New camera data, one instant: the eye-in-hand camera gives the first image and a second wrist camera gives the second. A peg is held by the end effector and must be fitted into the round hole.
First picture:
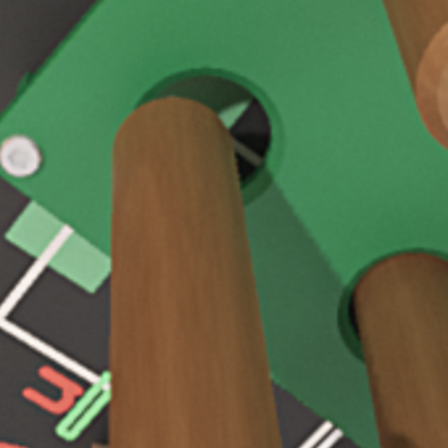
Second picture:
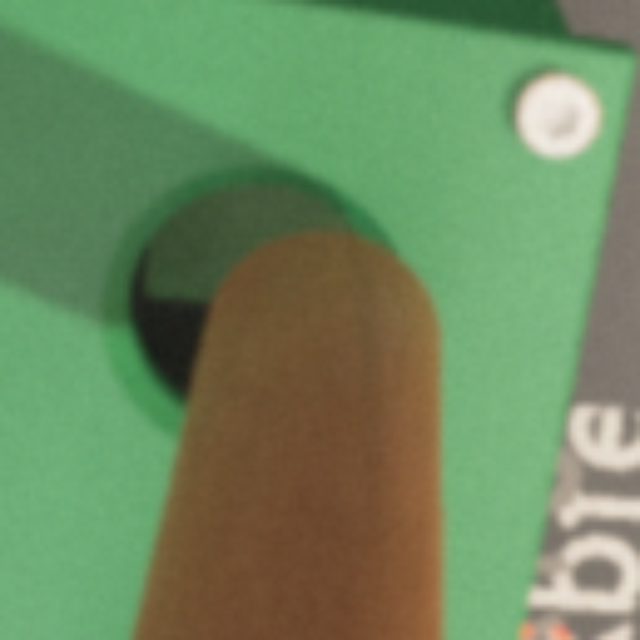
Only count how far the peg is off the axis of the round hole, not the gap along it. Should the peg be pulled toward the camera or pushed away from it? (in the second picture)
pushed
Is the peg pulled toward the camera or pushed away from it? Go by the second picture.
pulled
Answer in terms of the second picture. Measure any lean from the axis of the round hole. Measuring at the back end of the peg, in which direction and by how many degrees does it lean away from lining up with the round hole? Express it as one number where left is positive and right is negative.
+2°
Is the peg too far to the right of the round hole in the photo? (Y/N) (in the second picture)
Y
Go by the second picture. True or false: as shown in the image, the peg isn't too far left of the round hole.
True
